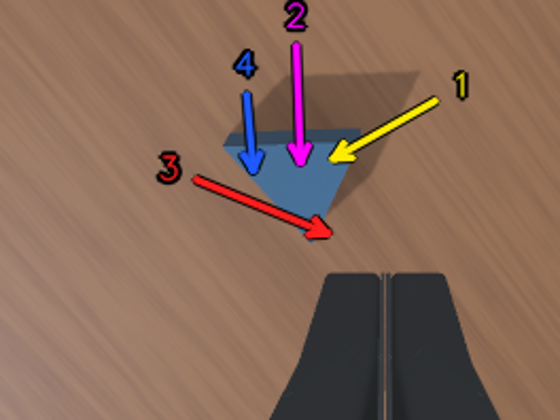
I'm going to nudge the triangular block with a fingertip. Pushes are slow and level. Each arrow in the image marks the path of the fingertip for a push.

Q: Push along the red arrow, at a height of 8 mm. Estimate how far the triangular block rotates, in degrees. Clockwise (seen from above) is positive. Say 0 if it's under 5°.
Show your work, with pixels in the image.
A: The push goes from (196, 179) to (327, 233).
In the image, it goes mostly right.
The center of mass is at (300, 170).
The push's line passes below the center of mass.
Pushing right, below the center of mass, turns it counterclockwise.
Answer: -22
